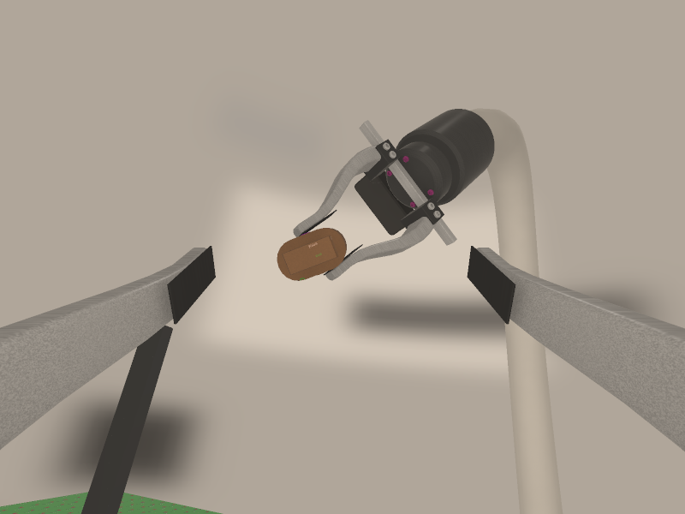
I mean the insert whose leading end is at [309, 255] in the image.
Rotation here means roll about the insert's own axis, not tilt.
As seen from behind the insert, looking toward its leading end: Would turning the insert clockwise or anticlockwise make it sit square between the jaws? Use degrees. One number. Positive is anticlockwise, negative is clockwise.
-16.0
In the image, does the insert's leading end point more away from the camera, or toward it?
Toward
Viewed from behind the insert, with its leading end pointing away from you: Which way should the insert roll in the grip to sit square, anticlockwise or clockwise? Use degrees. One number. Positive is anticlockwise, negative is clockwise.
-16.0
